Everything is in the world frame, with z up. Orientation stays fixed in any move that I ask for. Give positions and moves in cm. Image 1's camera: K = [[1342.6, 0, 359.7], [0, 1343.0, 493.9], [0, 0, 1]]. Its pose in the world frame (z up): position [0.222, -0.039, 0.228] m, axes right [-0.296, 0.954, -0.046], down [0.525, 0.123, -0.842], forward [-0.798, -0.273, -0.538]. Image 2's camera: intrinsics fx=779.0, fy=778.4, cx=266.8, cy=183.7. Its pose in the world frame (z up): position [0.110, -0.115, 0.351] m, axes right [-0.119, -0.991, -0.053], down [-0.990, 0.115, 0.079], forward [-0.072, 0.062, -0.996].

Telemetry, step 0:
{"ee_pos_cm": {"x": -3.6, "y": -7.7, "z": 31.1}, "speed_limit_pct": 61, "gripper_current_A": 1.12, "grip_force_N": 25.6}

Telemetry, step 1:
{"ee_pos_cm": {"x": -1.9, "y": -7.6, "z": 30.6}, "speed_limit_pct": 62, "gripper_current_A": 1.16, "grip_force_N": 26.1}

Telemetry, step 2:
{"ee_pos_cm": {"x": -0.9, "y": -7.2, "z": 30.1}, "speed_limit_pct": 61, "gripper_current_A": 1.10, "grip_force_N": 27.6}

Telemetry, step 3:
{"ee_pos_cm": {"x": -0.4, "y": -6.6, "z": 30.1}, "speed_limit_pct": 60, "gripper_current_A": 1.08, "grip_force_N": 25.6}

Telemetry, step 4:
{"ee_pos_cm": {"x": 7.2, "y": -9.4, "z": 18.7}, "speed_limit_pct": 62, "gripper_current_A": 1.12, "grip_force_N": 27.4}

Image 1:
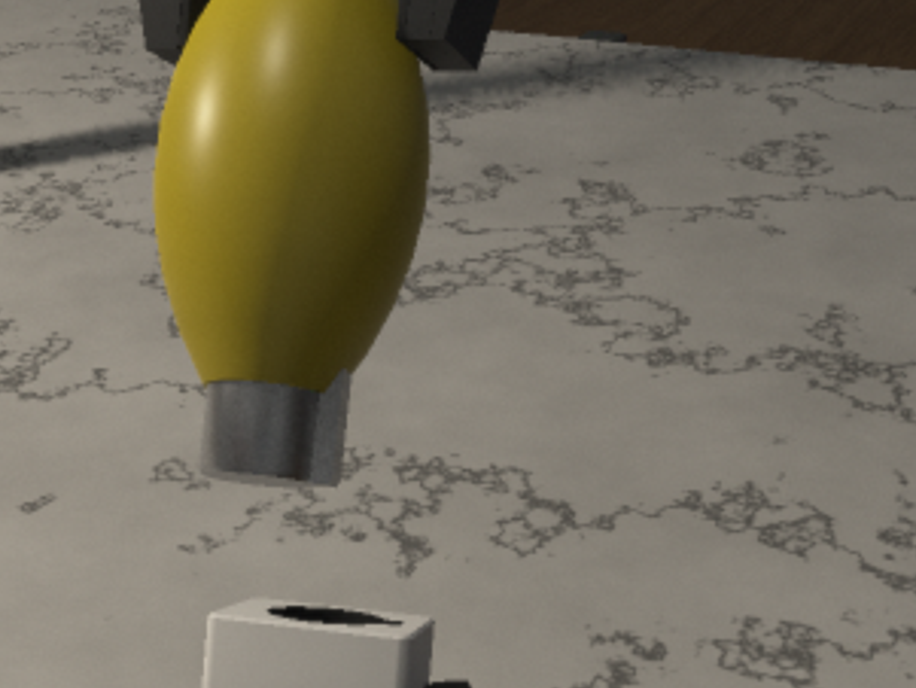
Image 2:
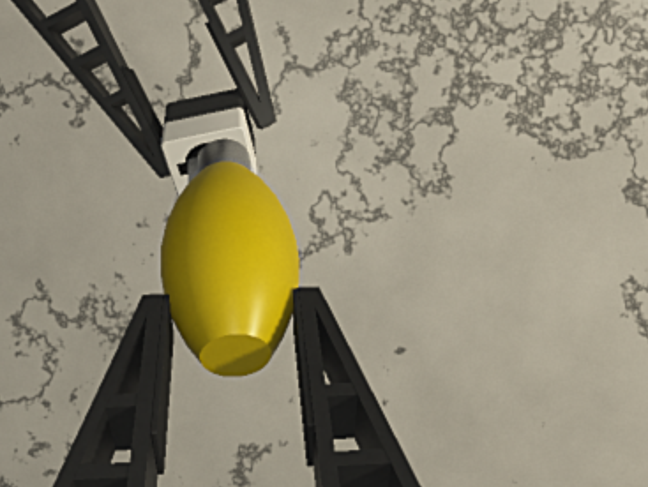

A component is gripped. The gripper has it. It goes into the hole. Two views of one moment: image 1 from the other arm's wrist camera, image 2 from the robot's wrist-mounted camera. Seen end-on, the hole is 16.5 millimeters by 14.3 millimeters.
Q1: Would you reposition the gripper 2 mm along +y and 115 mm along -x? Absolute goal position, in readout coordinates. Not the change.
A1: {"x": -4.3, "y": -9.2, "z": 18.7}
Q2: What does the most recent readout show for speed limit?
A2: 62%
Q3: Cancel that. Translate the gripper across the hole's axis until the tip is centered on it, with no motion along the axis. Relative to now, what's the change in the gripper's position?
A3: {"x": -1.0, "y": 0.6, "z": -0.6}
